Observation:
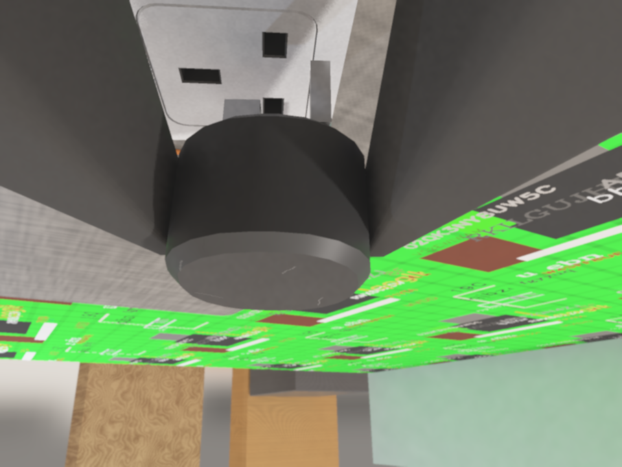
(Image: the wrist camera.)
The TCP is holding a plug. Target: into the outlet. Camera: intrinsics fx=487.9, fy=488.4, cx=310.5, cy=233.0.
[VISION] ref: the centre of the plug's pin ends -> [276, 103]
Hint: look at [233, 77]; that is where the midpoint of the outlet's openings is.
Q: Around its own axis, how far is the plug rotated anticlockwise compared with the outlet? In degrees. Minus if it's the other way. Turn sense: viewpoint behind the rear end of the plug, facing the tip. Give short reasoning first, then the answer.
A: Across its tip, its midline runs from [225, 103] to [326, 104]
Matched to the outlet, that would run from [225, 101] to [326, 106]
So it's rolled about 3° anticlockwise
Answer: 3

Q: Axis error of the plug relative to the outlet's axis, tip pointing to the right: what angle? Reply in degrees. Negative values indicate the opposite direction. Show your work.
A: Tip at [276, 103]
30 mm back along its center line: [271, 221]
If it were straight, that would be at [275, 225]
The difference has a component of 4.2 px to the left
At about 4.89 px/mm, that's 4.2 / 4.89 = 0.9 mm
Its rear end leans asin(0.9 / 30) = 2° that way, so its tip points to the right
Answer: 2

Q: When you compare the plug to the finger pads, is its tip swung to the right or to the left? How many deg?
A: 0 deg

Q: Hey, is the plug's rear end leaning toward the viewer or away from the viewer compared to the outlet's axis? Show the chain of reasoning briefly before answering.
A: Tip at [276, 103]
30 mm back along its center line: [271, 221]
If it were straight, that would be at [275, 225]
The difference has a component of 3.6 px toward the viewer
At about 1.85 px/mm, that's 3.6 / 1.85 = 1.9 mm
Its rear end leans asin(1.9 / 30) = 4° that way, so its tip points away from the viewer
Answer: toward

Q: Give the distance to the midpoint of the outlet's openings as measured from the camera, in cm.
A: 12.1 cm

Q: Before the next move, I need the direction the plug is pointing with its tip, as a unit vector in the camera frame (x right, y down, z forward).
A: [0.00, -0.91, 0.42]

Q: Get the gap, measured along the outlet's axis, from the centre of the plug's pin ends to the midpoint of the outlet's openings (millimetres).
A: 7.5 mm

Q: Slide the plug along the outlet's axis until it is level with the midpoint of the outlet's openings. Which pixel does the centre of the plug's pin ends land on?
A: [276, 77]

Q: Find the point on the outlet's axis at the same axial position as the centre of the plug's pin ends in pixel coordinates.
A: [232, 104]

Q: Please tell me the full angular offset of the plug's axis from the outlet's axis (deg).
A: 4 deg
